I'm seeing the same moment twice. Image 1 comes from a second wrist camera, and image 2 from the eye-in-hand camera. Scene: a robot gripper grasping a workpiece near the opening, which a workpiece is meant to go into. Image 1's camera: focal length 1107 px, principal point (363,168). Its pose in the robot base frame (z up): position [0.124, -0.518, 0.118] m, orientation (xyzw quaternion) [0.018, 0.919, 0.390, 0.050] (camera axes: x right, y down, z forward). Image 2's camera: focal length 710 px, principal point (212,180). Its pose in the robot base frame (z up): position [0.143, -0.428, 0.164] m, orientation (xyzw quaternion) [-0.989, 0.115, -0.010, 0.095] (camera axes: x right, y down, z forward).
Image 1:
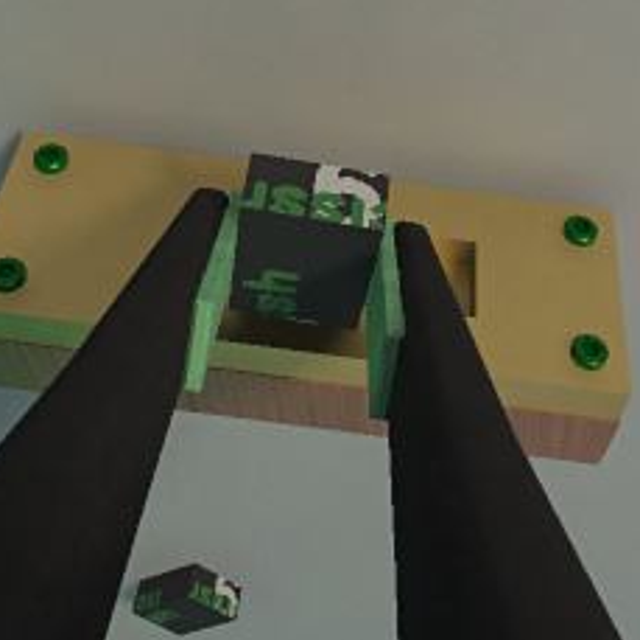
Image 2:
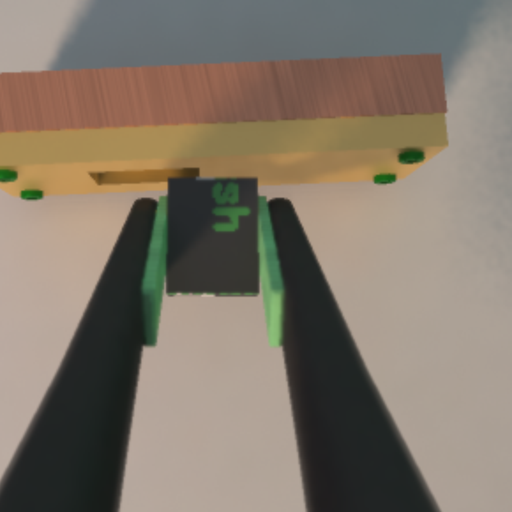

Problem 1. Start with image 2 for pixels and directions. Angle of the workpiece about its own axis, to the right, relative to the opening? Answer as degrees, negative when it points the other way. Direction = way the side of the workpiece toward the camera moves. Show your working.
Across its leading end, its midline runs from (168,182) to (256,182)
Matched to the opening, that would run from (168,182) to (256,182)
So it's rolled about 0°
=> 0
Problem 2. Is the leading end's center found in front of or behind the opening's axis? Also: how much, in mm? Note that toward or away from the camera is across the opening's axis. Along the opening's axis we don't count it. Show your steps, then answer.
Image 2: leading end at (212,182), opening at (146,176)
Image 1: leading end at (296,293), opening at (398,268)
Let g be the gap along the axis, d the offset away from image 2's camera, and s the offset to the right in image 2
s ≈ 13.2 mm
In image 2 it looks 1.5 mm out along the axis: 0.98 g + 0.2 d - 0.01 s = 1.5
In image 1 it looks -6.2 mm out along the axis: 0.63 g + 0.78 d - 0.05 s = -6.2
Solving: g = 3.7 mm, d = -10.1 mm
=> 10.1 mm in front
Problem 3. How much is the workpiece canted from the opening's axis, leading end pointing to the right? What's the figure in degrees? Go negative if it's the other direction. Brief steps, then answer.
Leading end at (212,182)
20 mm back along its center line: (212,286)
If it were straight, that would be at (217,286)
The difference has a component of 5.1 px to the left
At about 5.33 px/mm, that's 5.1 / 5.33 = 1.0 mm
Its back end leans asin(1.0 / 20) = 3° that way, so its leading end points to the right
=> +3
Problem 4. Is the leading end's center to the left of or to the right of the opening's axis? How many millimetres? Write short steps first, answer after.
Leading end at (212,182), opening at (146,176)
Gap along the axis ≈ 3.6 mm
Pushed straight in, it lands at (211,164)
Its miss has a component of 65.9 px to the right
Scale that way ≈ 4.99 px/mm
Offset = 65.9 / 4.99 = 13.2 mm
=> 13.2 mm right
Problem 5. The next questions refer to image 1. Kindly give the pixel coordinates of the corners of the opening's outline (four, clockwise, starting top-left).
(326,221), (476,242), (475,318), (315,296)
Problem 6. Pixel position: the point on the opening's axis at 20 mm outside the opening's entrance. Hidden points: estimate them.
(420,171)
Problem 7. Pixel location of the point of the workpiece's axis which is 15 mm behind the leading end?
(310,224)
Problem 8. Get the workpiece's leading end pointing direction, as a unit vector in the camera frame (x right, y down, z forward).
[-0.15, 0.65, 0.75]
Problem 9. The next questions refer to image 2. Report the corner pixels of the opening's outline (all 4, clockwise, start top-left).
(87,172), (199,167), (200,180), (98,185)
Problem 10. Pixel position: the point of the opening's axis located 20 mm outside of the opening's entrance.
(149,273)
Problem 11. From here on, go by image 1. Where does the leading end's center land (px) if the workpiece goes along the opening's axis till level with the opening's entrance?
(295,309)
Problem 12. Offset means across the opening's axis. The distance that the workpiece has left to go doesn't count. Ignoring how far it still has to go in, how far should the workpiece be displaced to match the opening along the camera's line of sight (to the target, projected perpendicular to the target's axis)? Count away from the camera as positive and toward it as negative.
+10.0 mm
